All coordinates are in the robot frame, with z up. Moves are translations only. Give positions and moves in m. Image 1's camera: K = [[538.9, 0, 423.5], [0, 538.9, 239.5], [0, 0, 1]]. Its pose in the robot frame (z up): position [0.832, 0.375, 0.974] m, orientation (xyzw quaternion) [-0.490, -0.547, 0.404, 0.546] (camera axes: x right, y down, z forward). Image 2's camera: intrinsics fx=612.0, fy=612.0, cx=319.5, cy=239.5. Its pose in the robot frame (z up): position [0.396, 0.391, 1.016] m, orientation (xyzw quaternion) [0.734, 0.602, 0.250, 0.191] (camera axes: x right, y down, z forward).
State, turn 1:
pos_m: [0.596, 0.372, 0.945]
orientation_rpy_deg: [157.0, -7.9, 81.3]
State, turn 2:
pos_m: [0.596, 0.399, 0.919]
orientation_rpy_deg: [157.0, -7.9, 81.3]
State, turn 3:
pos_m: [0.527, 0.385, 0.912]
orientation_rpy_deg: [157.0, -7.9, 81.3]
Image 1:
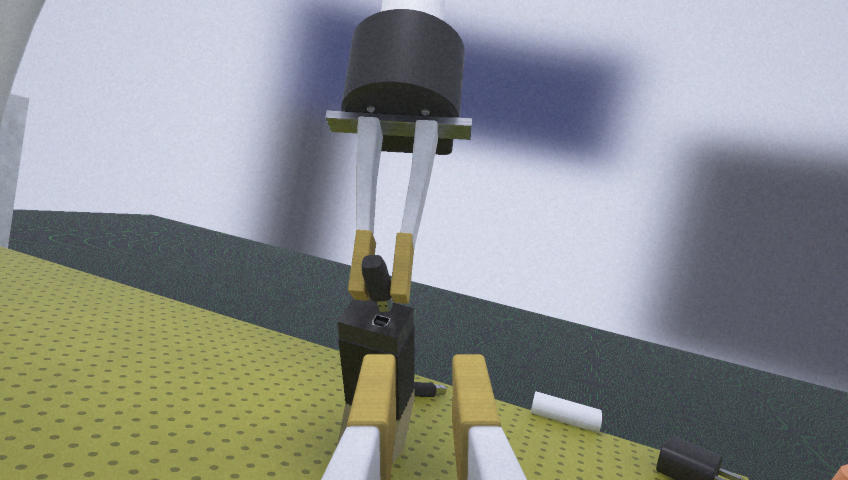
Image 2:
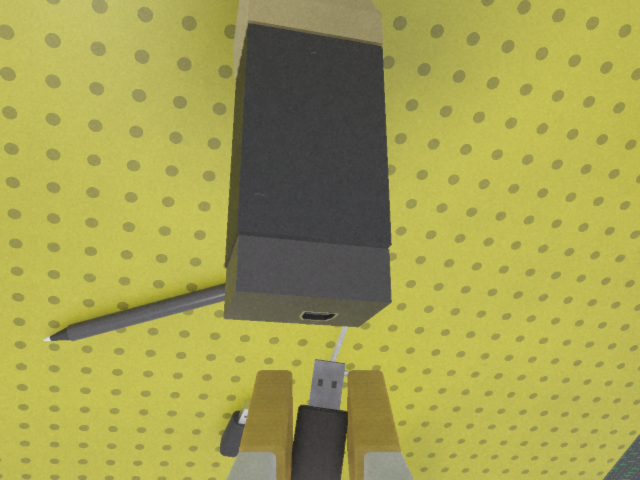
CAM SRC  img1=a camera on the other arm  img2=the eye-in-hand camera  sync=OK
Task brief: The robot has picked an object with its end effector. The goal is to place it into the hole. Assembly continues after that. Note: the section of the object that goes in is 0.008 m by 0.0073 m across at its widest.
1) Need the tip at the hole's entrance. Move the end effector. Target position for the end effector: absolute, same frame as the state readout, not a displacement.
[0.520, 0.384, 0.901]

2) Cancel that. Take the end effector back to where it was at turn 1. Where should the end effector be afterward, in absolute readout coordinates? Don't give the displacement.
[0.596, 0.372, 0.945]
